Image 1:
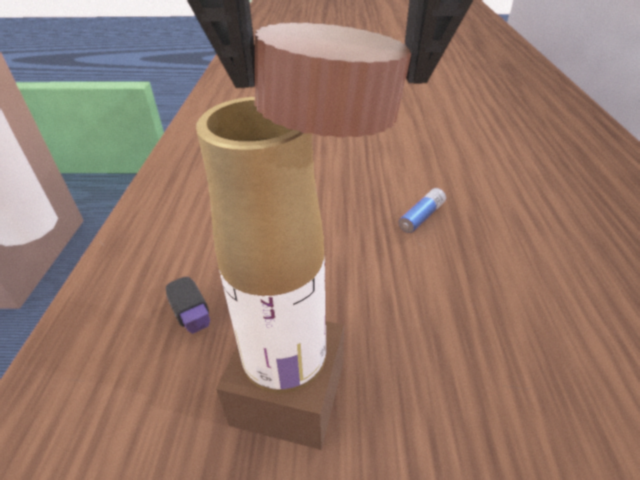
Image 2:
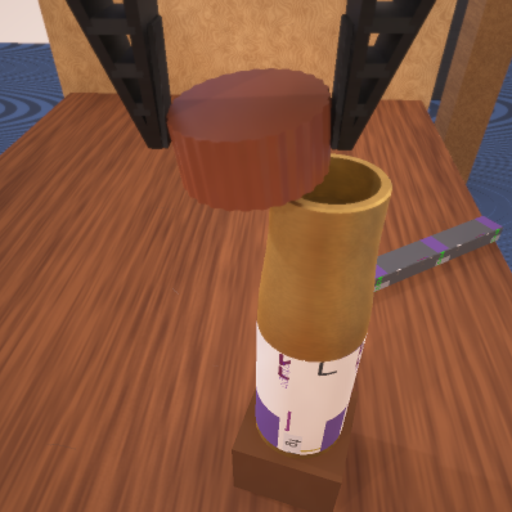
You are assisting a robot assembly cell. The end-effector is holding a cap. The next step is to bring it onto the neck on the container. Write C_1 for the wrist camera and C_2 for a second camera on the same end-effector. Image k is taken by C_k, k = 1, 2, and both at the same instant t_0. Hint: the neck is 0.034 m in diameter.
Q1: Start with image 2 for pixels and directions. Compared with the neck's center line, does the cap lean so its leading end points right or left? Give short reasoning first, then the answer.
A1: Leading end at [254, 167]
10 mm back along its center line: [250, 133]
If it were straight, that would be at [255, 131]
The difference has a component of 4.2 px left
At about 3.78 px/mm, that's 4.2 / 3.78 = 1.1 mm
Its top leans asin(1.1 / 10) = 6° that way, so its leading end points right
So: Right
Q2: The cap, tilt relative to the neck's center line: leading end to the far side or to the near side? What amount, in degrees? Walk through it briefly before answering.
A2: If it were straight, the cap would be seen about 64° from end-on
It's seen about 60° from end-on
Its top leans 64 - 60 = 4° to the near side, so its leading end points to the far side
So: 4° to the far side
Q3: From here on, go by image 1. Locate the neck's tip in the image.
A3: [254, 118]
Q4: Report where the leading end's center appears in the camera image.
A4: [326, 107]
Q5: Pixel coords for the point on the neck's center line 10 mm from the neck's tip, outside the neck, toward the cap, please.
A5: [250, 85]
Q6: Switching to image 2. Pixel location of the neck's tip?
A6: [330, 178]
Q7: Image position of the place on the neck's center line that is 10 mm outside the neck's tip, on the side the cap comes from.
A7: [335, 144]
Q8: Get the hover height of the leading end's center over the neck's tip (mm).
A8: 3.0
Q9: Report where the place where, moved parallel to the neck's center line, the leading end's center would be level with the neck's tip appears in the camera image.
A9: [254, 177]
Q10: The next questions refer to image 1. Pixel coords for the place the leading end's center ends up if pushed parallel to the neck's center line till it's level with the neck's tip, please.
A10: [326, 117]
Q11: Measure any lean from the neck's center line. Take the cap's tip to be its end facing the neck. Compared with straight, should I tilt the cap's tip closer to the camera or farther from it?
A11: Farther from the camera.
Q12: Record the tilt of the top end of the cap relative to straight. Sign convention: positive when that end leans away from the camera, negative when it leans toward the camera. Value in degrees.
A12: 4°
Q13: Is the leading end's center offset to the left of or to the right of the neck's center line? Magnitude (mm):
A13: 21.3 mm right
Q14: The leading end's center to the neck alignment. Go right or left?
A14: Left
